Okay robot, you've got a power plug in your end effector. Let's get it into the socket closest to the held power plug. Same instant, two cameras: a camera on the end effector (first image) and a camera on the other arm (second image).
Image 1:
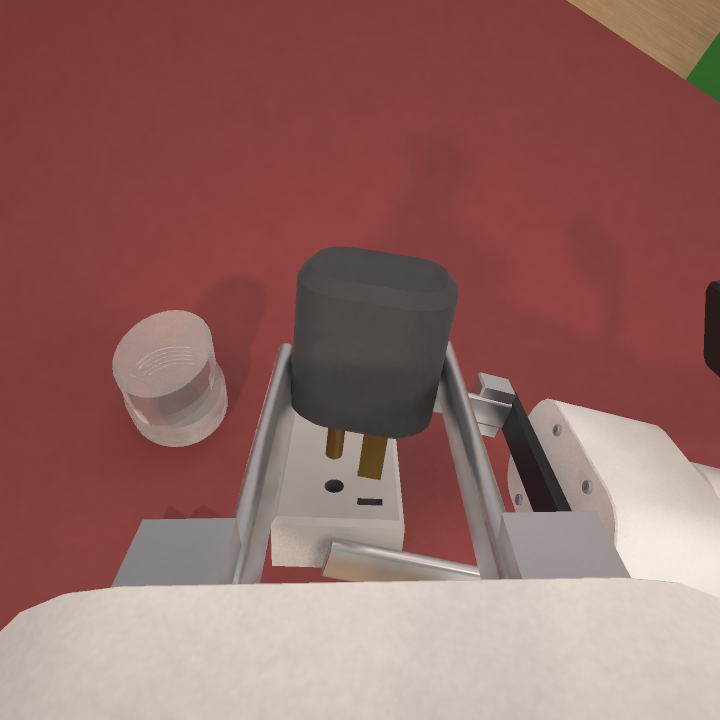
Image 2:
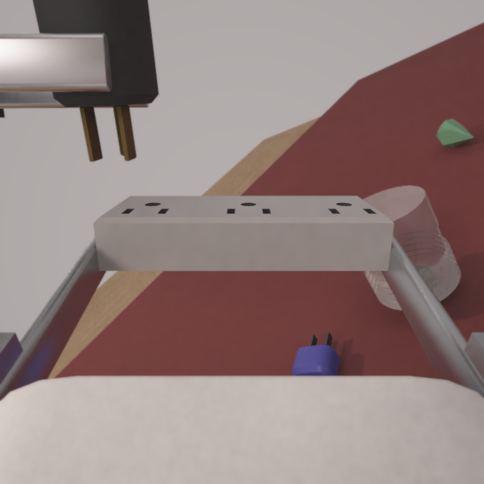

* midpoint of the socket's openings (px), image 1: (353, 486)
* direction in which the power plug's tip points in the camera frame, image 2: [0.04, 0.93, 0.37]
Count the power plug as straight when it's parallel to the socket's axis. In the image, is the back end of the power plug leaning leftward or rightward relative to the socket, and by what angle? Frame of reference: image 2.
Leftward, 3.2°
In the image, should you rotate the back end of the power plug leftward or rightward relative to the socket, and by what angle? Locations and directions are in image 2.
Rightward, 3.2°
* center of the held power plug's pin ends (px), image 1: (354, 458)
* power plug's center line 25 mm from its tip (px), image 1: (364, 385)
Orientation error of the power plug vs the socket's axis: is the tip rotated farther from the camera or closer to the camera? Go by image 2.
farther
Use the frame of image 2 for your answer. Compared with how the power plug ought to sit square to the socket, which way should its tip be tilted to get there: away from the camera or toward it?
Toward it
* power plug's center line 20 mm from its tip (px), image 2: (110, 97)
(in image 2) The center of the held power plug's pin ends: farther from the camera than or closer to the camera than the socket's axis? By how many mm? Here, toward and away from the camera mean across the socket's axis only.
3 mm farther
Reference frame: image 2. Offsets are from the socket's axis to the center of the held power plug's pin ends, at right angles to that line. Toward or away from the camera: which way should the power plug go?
Toward the camera
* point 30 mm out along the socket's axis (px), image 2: (142, 123)
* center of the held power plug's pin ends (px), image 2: (120, 157)
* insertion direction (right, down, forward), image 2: [0.00, 0.95, 0.31]
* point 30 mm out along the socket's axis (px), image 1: (358, 406)
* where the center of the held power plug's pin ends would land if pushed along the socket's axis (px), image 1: (351, 507)
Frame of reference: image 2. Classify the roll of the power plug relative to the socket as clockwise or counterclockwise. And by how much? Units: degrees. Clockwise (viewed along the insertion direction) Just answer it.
8.2° clockwise
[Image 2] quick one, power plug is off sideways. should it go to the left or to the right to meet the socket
to the right
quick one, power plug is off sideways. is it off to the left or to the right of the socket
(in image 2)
to the left
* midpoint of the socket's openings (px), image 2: (149, 207)
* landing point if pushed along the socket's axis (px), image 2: (125, 207)
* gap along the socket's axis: 18 mm
